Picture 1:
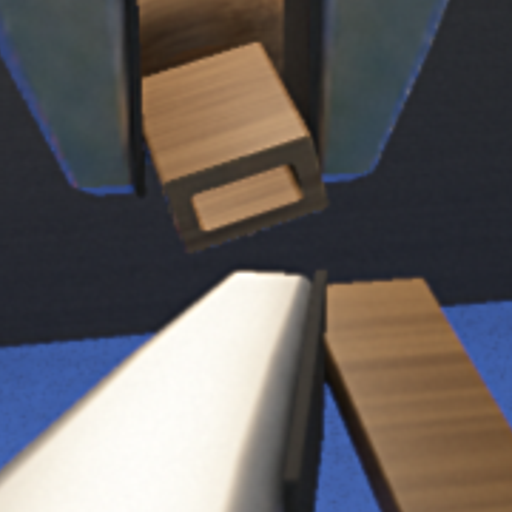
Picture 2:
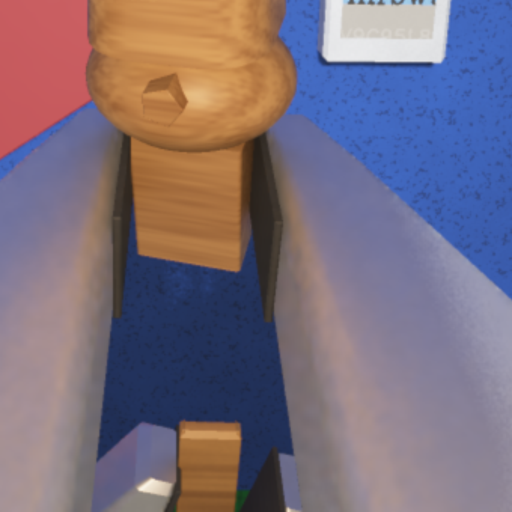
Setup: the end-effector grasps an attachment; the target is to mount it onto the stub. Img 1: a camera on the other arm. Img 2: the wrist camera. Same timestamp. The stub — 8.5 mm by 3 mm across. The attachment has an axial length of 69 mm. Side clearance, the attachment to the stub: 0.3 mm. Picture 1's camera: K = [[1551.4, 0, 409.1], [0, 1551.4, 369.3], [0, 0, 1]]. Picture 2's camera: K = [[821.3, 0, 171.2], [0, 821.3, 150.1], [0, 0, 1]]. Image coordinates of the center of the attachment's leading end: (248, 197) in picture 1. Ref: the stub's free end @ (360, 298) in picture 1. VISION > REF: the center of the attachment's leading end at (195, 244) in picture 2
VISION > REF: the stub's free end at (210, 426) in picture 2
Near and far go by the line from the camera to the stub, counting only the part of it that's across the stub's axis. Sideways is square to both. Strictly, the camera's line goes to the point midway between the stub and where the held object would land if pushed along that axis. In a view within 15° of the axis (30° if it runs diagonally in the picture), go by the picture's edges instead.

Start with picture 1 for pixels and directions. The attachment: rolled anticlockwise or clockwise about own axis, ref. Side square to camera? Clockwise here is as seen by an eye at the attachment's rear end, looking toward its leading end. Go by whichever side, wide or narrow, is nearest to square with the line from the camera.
Anticlockwise
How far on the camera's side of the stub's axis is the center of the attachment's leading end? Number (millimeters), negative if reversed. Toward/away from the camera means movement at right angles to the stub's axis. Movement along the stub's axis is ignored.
-2
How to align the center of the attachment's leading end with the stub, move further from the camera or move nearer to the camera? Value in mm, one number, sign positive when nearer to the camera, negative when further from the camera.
2
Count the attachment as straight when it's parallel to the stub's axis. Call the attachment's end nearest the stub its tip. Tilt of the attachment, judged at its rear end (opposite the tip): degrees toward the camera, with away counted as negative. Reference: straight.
9°
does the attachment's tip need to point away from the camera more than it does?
no
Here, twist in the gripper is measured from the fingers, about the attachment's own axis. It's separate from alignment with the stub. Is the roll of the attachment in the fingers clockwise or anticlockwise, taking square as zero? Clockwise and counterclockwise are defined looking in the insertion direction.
Clockwise
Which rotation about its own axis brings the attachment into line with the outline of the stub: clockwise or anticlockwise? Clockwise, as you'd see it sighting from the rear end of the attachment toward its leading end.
Anticlockwise
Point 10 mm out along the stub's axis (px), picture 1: (330, 237)
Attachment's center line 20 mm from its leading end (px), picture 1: (200, 89)
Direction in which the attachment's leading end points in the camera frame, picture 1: [0.30, 0.59, -0.75]
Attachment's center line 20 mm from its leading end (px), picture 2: (191, 112)
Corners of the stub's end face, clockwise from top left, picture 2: (182, 419), (238, 420), (239, 434), (182, 432)
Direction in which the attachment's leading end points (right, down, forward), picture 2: [0.04, 0.80, 0.59]
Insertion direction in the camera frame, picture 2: [-0.03, 0.88, 0.48]
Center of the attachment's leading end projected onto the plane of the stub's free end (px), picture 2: (187, 404)
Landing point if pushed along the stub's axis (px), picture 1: (313, 353)
